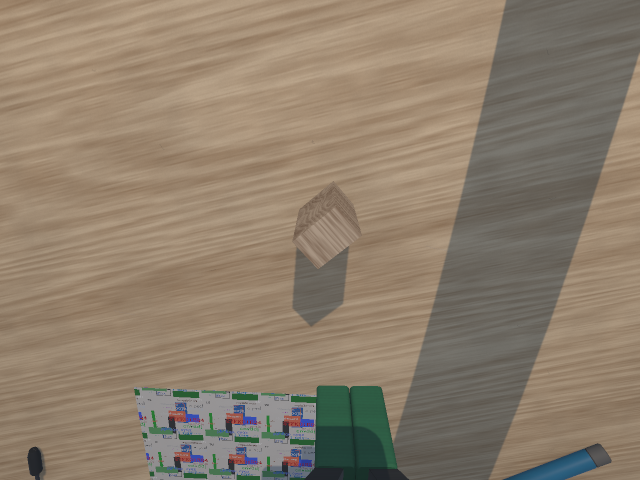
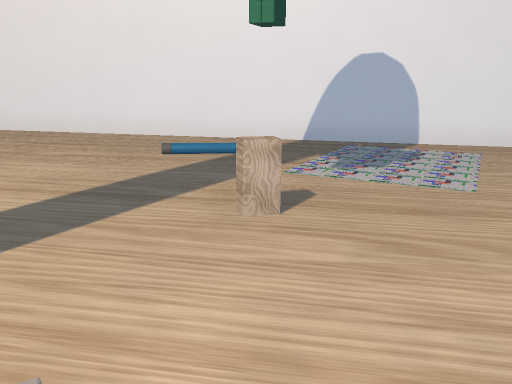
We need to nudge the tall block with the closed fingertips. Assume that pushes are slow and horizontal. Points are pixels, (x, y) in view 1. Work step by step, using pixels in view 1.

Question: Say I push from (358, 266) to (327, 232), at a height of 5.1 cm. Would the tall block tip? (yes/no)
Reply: Center of mass: (326, 220)
The push is 5.1 cm up, and the edge of the base is 1.1 cm past the center of mass.
Tipping takes table friction over about 0.2, and most tables have more.
Answer: yes
